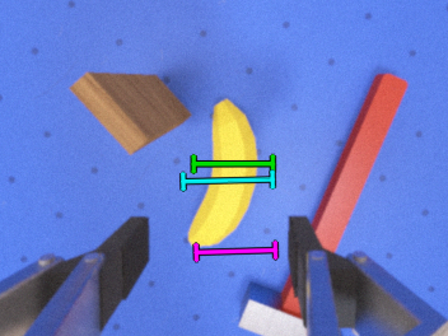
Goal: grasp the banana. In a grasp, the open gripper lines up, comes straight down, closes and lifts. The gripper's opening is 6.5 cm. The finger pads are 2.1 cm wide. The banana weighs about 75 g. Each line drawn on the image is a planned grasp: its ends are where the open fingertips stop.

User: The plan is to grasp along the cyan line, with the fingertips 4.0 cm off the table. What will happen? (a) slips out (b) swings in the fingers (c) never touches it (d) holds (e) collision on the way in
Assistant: c
